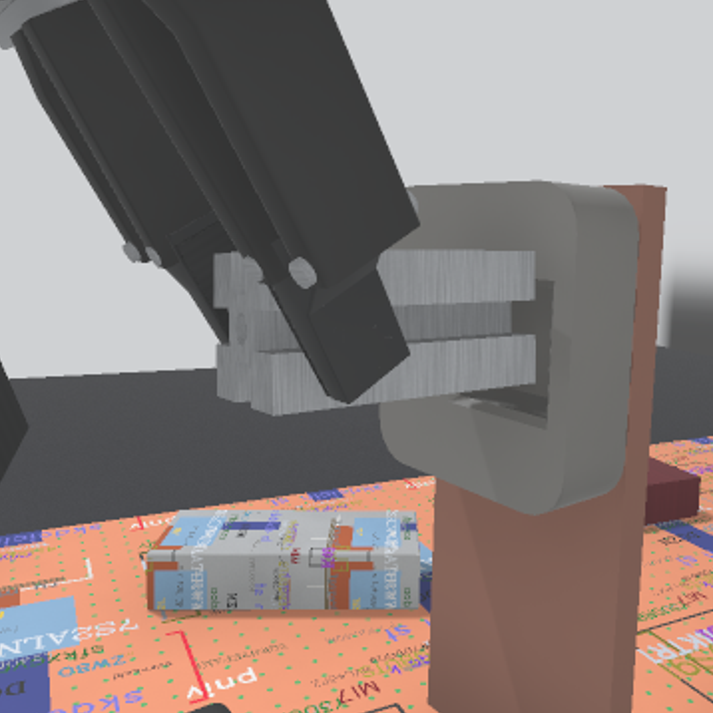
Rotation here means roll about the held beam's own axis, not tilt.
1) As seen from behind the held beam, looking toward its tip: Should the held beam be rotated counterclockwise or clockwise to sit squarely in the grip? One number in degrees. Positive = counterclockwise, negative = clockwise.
-4
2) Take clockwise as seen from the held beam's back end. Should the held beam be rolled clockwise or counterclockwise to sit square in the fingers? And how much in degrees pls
Clockwise, 4°
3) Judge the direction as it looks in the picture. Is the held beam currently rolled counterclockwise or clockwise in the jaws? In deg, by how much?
Counterclockwise, 4°
